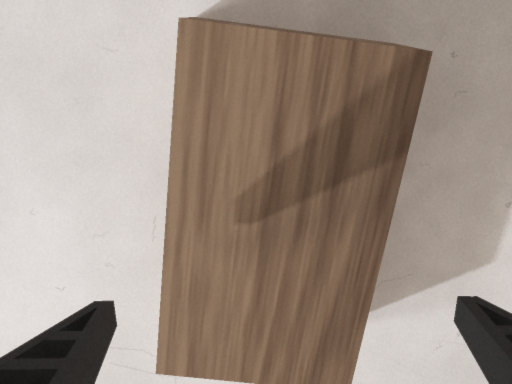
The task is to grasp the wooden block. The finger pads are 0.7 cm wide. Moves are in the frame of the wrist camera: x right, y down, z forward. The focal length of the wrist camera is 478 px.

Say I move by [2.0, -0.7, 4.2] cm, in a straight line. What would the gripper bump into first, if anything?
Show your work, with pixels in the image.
Path of the gripper's tip: [285, 311] to [338, 255]
Height above the table: 5.2 cm to 1.0 cm
After 2.2 cm, a finger hits the wooden block at [171, 293].
Answer: The wooden block
